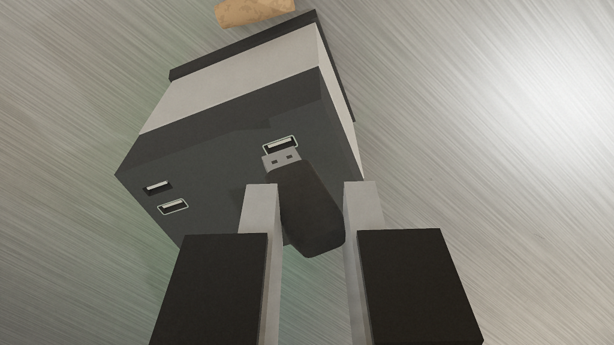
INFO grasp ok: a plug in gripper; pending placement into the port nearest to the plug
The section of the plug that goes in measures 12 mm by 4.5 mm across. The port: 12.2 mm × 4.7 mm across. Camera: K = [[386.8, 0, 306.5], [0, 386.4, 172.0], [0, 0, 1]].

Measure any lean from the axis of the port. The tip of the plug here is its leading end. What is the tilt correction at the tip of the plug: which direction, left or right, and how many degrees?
Right, 18°
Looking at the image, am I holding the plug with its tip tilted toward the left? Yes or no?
Yes
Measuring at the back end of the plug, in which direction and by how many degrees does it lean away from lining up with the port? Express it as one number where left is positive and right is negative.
-18°
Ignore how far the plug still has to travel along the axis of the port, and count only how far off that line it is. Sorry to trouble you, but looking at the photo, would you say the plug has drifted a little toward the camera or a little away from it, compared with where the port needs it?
toward
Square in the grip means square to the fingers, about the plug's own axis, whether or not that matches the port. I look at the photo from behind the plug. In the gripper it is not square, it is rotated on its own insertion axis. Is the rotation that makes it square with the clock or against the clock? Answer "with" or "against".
with
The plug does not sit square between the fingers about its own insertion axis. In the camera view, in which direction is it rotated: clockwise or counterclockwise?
Counterclockwise
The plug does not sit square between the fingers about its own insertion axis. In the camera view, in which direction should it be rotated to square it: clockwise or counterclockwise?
Clockwise
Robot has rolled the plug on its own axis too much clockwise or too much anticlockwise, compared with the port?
clockwise
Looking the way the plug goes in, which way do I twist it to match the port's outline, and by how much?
Counterclockwise, 11°
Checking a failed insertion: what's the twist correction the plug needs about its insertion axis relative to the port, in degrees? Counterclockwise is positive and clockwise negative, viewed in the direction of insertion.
11°
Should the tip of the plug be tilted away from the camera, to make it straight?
No
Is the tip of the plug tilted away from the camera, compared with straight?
Yes
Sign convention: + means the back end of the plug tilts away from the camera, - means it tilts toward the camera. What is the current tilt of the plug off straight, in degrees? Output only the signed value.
-4
